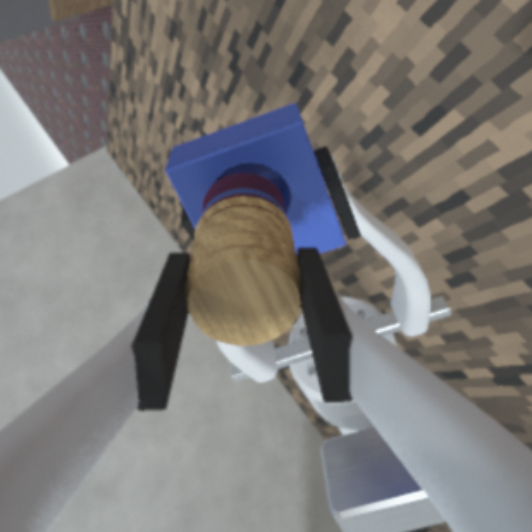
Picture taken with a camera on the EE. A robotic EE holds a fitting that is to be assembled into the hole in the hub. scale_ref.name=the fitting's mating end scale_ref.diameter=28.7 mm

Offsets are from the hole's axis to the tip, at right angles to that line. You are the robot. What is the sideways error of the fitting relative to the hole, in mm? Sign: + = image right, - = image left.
-2.6 mm

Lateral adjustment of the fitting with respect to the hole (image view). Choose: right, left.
Right
